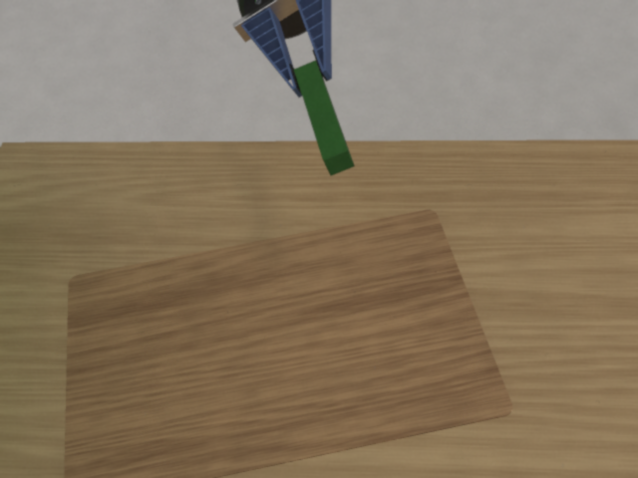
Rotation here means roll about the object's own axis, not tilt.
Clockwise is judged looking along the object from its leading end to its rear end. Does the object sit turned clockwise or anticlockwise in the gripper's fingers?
clockwise

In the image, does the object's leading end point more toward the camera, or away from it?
toward

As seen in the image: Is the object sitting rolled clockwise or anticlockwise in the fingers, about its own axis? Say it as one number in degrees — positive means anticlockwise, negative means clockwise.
-10

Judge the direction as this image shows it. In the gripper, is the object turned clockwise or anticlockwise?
clockwise
